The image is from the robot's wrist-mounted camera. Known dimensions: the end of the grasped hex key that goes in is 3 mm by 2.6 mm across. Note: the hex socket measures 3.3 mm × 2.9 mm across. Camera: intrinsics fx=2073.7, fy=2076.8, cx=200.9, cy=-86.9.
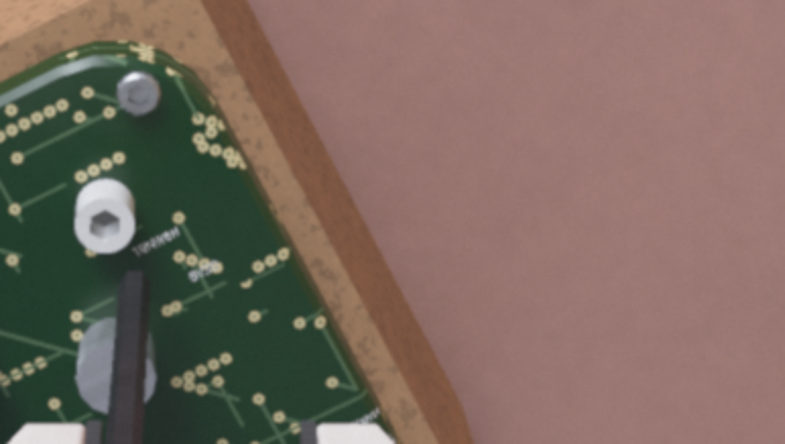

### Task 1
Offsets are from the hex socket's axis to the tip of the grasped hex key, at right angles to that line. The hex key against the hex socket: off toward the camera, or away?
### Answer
away
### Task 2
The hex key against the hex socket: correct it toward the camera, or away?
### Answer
toward the camera
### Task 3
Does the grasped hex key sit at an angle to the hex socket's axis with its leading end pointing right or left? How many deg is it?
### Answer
2° right
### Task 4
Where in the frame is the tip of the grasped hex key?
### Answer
(135, 282)
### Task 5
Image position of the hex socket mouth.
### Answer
(104, 225)
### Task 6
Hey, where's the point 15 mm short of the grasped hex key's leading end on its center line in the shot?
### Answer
(129, 355)
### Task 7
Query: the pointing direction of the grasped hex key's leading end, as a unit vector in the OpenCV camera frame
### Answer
[0.00, -0.26, 0.97]
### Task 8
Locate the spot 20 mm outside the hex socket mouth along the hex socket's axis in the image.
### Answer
(100, 318)
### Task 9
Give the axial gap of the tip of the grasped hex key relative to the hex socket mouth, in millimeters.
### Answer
1.3
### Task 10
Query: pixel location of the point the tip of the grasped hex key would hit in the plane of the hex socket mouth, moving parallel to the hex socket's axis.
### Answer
(135, 277)
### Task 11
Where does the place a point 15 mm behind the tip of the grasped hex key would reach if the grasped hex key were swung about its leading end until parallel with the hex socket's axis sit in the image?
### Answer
(134, 355)
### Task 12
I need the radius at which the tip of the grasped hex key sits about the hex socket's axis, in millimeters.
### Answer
6.0
